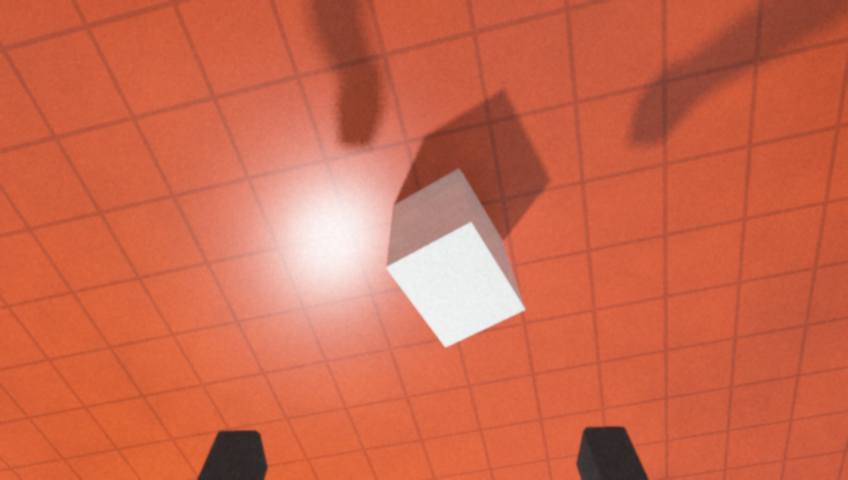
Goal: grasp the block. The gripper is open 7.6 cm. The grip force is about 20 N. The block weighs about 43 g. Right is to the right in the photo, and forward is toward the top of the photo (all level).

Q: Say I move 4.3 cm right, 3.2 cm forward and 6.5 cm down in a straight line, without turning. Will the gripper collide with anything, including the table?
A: Yes.
